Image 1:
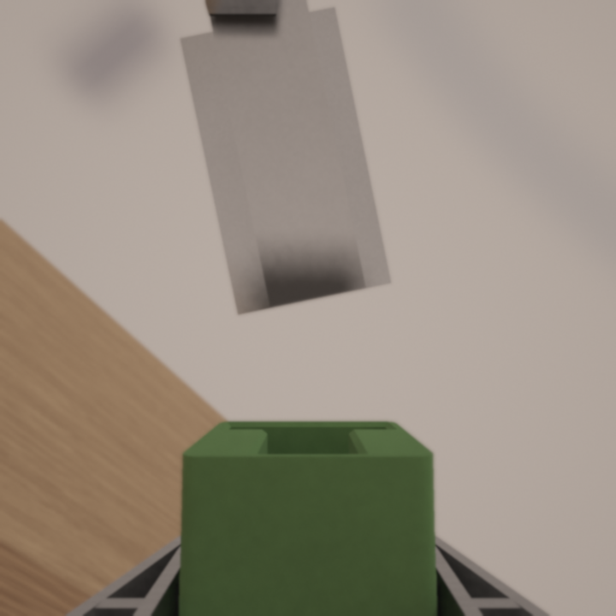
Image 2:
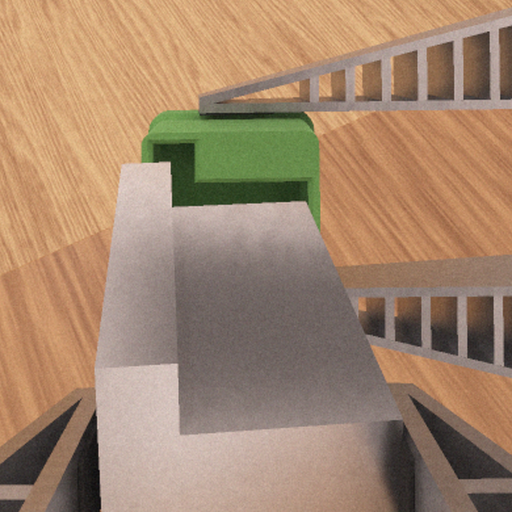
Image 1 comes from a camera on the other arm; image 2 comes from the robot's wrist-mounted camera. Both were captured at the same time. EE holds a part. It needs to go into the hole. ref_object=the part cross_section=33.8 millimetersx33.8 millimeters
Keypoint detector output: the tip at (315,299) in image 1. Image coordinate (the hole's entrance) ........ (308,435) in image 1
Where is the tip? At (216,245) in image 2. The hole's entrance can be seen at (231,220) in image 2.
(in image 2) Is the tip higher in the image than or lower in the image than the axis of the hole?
Higher
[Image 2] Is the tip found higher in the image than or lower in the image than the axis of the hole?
Higher
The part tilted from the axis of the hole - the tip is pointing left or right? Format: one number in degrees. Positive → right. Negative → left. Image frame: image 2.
-6
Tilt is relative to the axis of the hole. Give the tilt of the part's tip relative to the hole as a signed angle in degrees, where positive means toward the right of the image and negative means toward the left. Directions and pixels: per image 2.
-6°
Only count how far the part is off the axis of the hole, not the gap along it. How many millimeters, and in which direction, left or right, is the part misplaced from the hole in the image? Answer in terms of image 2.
2.6 mm, left
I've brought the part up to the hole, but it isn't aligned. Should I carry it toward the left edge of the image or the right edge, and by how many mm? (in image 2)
The right edge, 2.6 mm
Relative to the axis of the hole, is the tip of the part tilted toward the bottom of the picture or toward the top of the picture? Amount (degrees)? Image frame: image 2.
12 degrees up
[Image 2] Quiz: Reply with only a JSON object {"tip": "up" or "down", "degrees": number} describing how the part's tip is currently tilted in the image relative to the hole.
{"tip": "up", "degrees": 12}
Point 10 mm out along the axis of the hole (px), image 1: (308,381)
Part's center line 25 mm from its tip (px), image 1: (290,175)
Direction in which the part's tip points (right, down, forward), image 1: [0.20, 0.98, 0.01]
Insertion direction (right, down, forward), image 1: [0.00, 1.00, -0.08]
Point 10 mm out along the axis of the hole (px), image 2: (230,232)
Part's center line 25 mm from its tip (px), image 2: (227,319)
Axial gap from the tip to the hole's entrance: 26.2 mm
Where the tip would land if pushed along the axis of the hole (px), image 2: (219,214)
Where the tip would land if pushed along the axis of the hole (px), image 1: (315,432)
